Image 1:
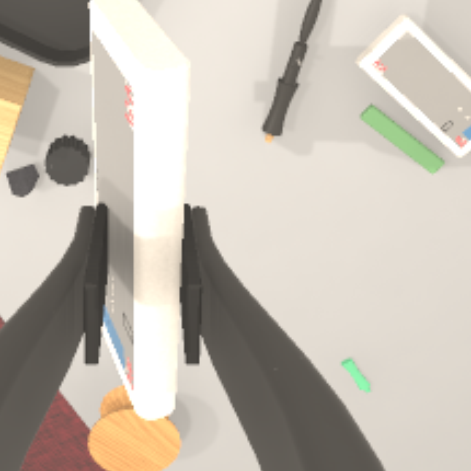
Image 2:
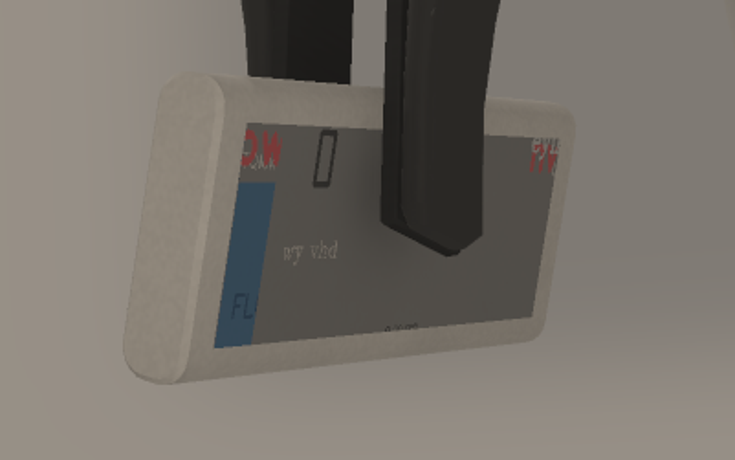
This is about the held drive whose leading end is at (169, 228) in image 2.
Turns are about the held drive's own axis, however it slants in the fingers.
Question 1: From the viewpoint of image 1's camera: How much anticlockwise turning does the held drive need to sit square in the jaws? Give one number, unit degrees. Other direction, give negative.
-19

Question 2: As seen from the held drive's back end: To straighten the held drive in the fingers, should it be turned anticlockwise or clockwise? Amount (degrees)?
19° clockwise
